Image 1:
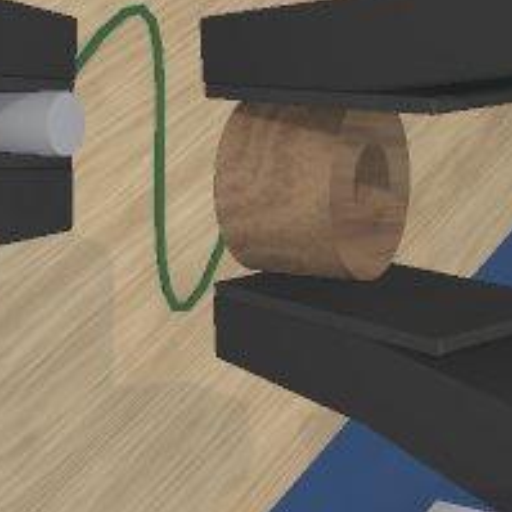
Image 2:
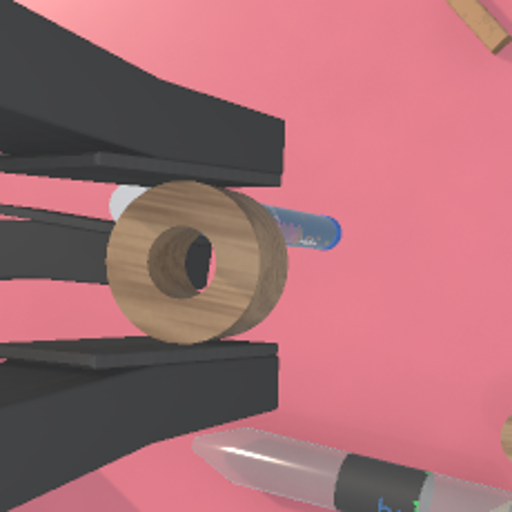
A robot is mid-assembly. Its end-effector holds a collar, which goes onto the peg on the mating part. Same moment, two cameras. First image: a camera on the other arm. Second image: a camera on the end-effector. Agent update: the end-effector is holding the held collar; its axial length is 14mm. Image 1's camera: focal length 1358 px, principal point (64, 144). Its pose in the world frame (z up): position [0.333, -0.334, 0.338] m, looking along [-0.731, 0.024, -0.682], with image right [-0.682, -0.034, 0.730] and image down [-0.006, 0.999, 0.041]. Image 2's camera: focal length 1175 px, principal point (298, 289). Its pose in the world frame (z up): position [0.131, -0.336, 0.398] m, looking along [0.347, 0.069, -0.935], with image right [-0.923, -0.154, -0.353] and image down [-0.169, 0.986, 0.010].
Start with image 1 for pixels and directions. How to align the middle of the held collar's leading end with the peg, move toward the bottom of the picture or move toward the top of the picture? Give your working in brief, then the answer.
Leading end at (258, 180), peg at (66, 123)
Gap along the axis ≈ 13.5 mm
Pushed straight on, it lands at (162, 175)
Its miss has a component of 47.8 px toward the bottom of the picture
Scale that way ≈ 8.49 px/mm
Offset = 47.8 / 8.49 = 5.6 mm
Answer: Up
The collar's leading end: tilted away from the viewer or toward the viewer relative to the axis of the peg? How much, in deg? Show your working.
If it were straight, the collar would be seen about 61° from end-on
It's seen about 61° from end-on
Its tail end leans 61 - 61 = 0°
Answer: 0°
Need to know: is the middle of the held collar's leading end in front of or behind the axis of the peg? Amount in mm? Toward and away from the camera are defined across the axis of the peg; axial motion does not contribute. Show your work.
Image 1: leading end at (258, 180), peg at (66, 123)
Image 2: leading end at (216, 263), peg at (130, 205)
Let g be the gap along the axis, d the offset away from image 1's camera, and s the offset downward in image 1
s ≈ 5.6 mm
In image 1 it looks 22.8 mm out along the axis: 0.8 g + 0.6 d - 0.01 s = 22.8
In image 2 it looks -13.1 mm out along the axis: 0.39 g - 0.92 d + 0.04 s = -13.1
Solving: g = 13.4 mm, d = 20.2 mm
Answer: 20.2 mm behind
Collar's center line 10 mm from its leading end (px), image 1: (336, 183)
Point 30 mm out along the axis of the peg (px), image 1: (309, 129)
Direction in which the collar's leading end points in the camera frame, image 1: [-0.80, -0.03, 0.60]
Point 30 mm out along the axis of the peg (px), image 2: (42, 192)
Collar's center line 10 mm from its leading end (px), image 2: (192, 262)
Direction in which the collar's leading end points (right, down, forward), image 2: [0.25, -0.01, 0.97]
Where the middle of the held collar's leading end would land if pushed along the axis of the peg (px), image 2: (244, 264)
